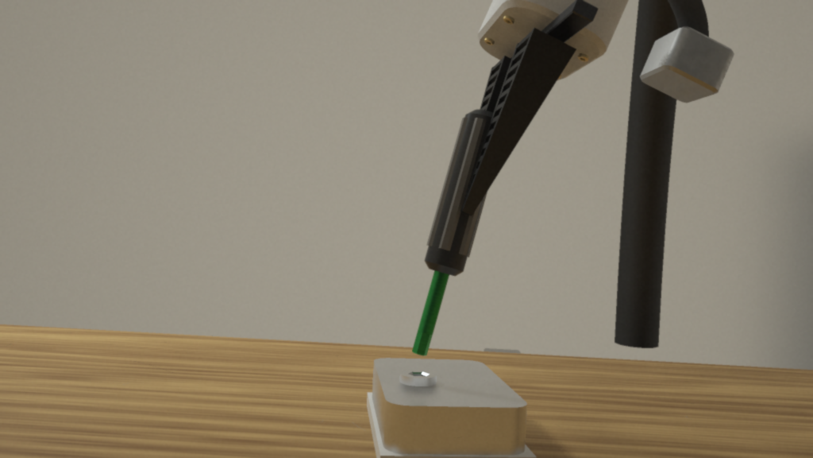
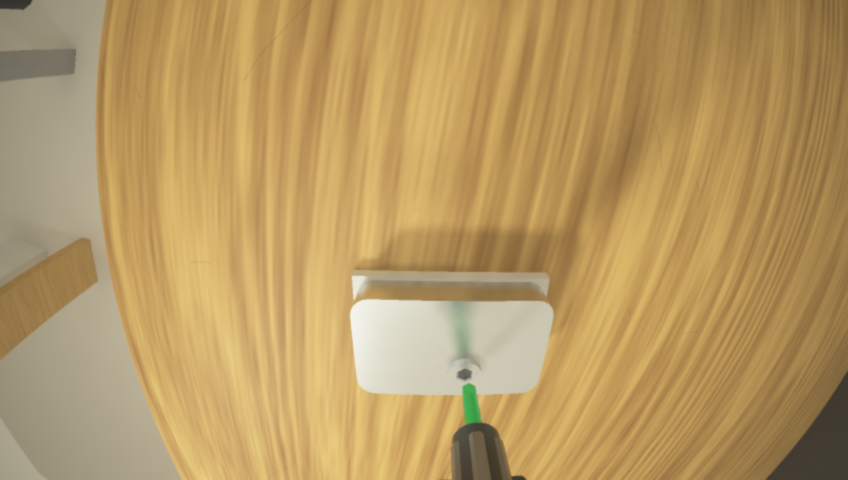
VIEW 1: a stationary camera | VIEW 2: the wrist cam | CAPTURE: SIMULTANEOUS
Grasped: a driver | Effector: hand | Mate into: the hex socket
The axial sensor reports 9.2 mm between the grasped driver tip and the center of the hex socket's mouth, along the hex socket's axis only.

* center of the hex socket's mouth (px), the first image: [418, 374]
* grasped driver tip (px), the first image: [419, 354]
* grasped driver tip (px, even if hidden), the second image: [468, 388]
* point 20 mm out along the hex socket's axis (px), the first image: [420, 329]
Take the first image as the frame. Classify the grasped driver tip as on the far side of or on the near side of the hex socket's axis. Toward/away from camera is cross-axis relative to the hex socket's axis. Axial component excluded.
near side
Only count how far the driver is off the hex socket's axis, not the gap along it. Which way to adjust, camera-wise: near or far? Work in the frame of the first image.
Far.
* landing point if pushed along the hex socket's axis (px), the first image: [418, 374]
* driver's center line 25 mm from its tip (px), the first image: [434, 300]
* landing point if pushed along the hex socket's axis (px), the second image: [466, 376]
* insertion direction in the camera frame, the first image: [-0.05, 1.00, 0.00]
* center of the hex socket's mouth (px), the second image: [464, 375]
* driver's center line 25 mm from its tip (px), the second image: [472, 418]
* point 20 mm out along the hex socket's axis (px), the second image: [468, 404]
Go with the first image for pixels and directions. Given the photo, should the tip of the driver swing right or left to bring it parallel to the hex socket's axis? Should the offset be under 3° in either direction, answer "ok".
right
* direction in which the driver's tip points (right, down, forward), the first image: [-0.27, 0.96, -0.06]
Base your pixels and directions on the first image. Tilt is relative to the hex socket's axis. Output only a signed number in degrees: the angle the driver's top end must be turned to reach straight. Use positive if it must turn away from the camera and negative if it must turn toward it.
-4
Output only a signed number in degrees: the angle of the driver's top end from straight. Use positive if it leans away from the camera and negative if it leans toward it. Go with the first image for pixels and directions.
4
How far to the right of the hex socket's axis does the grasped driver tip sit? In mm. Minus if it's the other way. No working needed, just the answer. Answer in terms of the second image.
+1.0
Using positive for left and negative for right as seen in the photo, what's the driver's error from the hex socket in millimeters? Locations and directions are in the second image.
-1.0 mm
